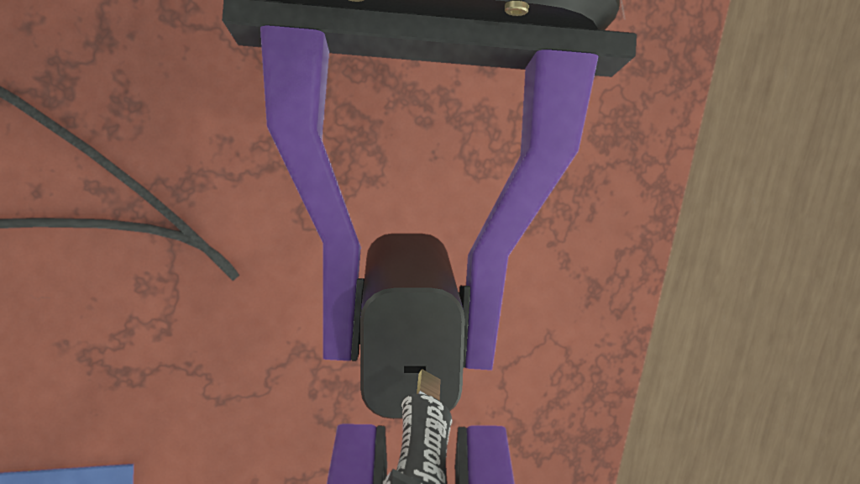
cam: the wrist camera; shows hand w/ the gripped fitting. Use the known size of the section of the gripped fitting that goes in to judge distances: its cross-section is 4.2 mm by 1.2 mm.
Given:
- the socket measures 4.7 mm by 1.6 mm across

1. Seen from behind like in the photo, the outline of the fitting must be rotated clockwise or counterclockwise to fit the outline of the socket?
counterclockwise
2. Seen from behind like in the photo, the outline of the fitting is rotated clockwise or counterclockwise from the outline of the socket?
clockwise
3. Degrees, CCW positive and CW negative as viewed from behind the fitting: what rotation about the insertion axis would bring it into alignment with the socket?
30.2°
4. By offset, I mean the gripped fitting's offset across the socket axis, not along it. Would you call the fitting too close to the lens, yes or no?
Yes
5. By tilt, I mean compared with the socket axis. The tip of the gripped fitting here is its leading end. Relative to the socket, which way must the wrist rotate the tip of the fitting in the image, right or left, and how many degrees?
Left, 5.5 degrees
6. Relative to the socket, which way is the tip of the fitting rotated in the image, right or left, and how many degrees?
Right, 5.5 degrees
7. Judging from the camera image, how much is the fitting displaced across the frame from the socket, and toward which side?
2.8 mm toward the right
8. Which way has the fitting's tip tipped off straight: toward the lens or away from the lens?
Toward the lens, by 4.1°.
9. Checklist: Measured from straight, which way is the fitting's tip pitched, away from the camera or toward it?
The tip is pitched 4.1° toward the camera.
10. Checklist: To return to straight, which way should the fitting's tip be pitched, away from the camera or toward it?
The tip should be pitched 4.1° away from the camera.
